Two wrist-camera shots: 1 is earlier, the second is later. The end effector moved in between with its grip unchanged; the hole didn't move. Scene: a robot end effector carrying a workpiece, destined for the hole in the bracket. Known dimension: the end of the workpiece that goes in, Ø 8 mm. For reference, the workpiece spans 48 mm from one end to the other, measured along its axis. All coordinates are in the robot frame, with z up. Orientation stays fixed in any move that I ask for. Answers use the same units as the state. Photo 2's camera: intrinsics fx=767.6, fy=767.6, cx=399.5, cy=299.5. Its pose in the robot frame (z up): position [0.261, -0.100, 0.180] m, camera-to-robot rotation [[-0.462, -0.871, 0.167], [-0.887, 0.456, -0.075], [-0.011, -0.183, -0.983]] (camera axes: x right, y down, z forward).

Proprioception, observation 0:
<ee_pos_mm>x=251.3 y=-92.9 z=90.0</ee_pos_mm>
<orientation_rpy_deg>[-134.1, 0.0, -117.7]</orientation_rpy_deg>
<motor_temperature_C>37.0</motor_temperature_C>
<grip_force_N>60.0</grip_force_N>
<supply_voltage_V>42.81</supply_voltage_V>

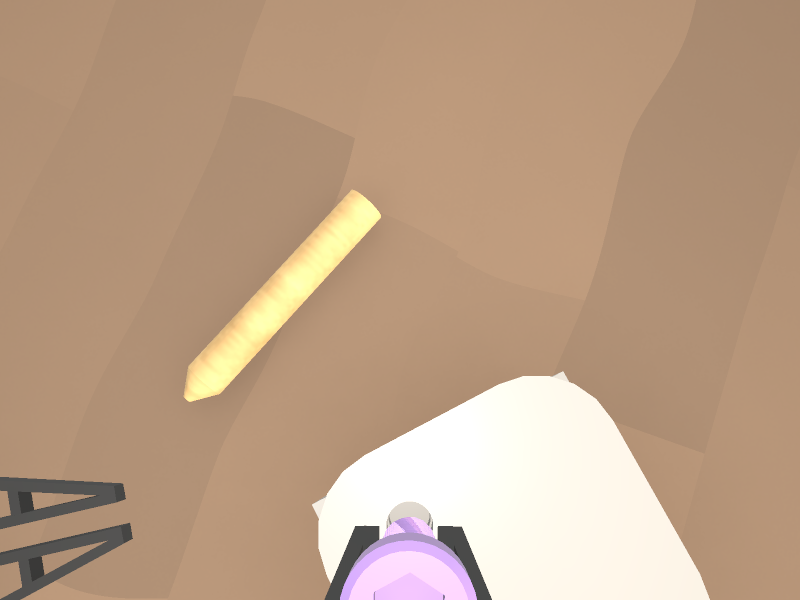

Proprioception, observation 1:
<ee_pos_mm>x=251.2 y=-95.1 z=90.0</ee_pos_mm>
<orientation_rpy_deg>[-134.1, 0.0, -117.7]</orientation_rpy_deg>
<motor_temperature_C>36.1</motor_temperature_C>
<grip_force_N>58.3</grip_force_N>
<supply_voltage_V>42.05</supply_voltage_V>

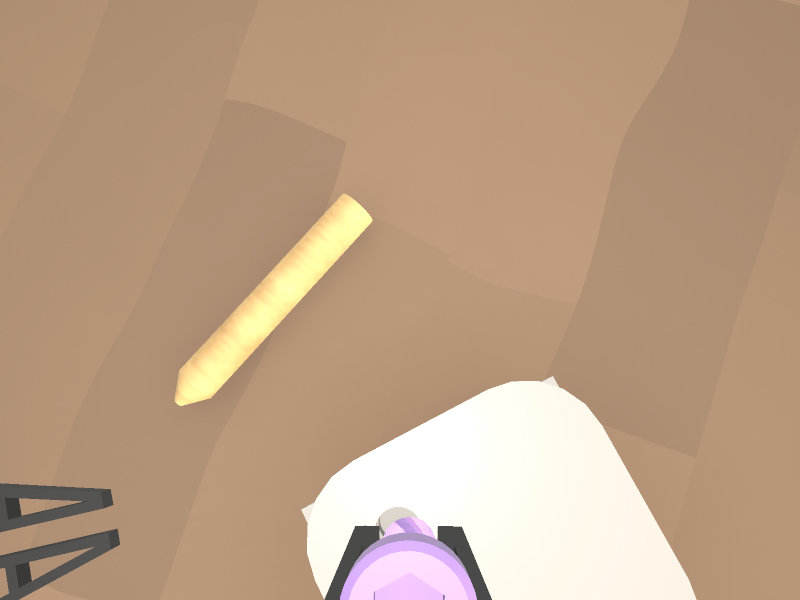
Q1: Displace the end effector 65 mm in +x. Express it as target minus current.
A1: x=65.0 y=0.0 z=0.0
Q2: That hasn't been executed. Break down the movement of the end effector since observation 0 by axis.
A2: x=-0.1 y=-2.2 z=0.0
